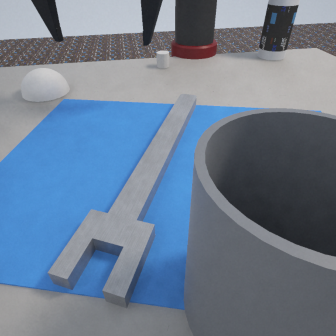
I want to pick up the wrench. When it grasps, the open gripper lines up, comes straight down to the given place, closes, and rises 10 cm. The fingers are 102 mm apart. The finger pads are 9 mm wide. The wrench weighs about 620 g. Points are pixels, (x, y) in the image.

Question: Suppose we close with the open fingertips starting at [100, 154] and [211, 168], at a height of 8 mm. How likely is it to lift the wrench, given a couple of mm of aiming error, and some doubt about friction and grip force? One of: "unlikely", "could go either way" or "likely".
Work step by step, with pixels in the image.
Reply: Way in: clear.
The fingers overlap it by 5 mm from their tips.
Width at the pads: 21 mm
Once gripped, the pads press on it about 5° from head-on.
Weight: about 620 g
Center of mass: [153, 164], 3 mm horizontally from the middle of where it's gripped
The pads can hold that.
Answer: likely
